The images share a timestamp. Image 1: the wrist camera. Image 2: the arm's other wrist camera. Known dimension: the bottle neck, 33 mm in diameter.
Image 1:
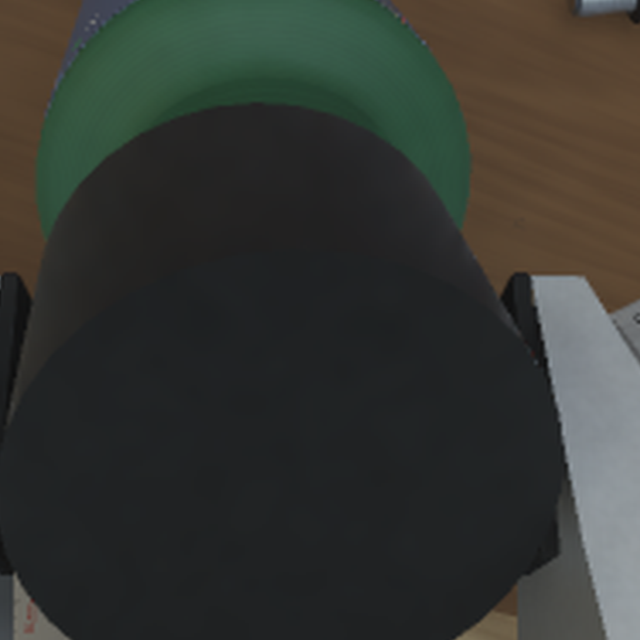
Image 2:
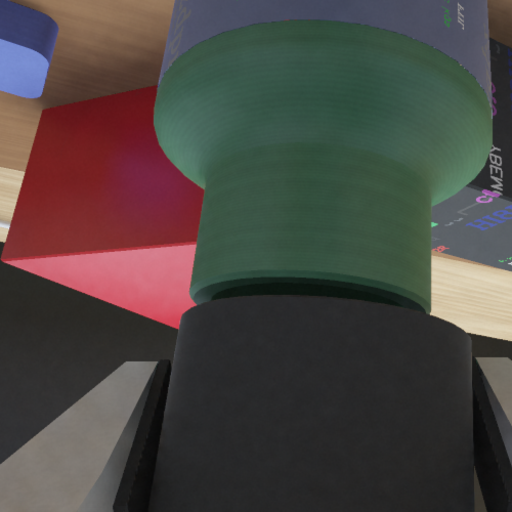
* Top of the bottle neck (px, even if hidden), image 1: (275, 299)
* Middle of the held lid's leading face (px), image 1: (253, 306)
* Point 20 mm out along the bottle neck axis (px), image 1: (297, 421)
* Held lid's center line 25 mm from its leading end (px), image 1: (281, 479)
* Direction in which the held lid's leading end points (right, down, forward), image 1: [-0.09, -0.48, 0.87]
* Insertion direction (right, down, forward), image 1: [-0.08, -0.47, 0.88]
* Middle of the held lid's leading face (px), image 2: (324, 334)
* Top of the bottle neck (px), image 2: (309, 311)
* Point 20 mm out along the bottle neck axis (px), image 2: (297, 468)
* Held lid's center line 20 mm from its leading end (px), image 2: (312, 494)
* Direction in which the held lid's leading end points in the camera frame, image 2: [0.08, -0.92, 0.39]
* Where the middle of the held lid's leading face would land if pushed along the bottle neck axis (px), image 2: (326, 314)
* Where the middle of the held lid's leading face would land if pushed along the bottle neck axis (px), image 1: (251, 291)
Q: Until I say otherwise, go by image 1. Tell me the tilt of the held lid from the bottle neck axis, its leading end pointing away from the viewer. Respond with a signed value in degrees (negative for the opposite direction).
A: -1
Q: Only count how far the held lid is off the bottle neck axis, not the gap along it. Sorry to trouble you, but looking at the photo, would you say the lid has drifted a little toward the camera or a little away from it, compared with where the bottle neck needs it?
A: toward
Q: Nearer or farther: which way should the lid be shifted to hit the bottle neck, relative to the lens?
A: Farther
